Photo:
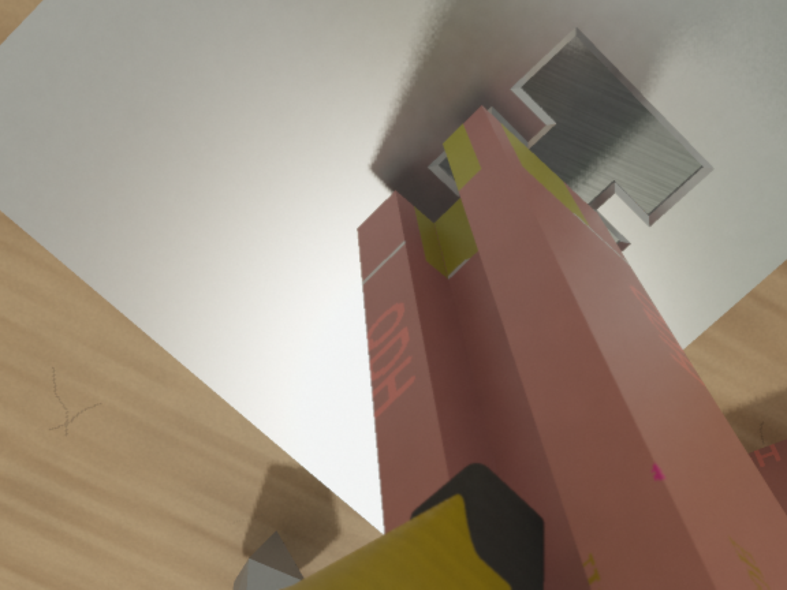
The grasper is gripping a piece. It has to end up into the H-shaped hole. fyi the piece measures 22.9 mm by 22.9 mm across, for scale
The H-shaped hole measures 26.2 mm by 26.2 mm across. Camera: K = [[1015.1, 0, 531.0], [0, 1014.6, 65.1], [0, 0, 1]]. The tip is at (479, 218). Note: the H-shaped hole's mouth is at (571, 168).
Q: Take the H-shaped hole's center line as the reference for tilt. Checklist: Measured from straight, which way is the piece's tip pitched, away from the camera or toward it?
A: The tip is pitched 4° toward the camera.
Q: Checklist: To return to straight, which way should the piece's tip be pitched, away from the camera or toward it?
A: The tip should be pitched 4° away from the camera.
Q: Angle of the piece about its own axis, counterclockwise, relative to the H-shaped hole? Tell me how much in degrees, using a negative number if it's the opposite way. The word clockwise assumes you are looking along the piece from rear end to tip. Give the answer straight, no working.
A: 0
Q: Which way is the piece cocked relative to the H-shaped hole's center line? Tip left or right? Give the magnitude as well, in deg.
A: 9° left
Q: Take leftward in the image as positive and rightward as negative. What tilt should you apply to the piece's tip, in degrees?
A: -9°
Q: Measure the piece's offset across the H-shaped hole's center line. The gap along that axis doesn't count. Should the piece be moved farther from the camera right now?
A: No
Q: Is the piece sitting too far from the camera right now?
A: Yes
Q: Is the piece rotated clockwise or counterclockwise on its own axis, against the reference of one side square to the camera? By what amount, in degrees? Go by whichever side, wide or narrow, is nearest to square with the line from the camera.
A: 26° counterclockwise
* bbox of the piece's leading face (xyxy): [375, 111, 579, 319]
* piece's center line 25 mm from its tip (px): (513, 314)
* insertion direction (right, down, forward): [-0.04, -0.23, 0.97]
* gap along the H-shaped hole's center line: 5.2 mm
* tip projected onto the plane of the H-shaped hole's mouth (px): (479, 204)
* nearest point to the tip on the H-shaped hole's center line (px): (575, 180)
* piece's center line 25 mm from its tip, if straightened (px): (477, 303)
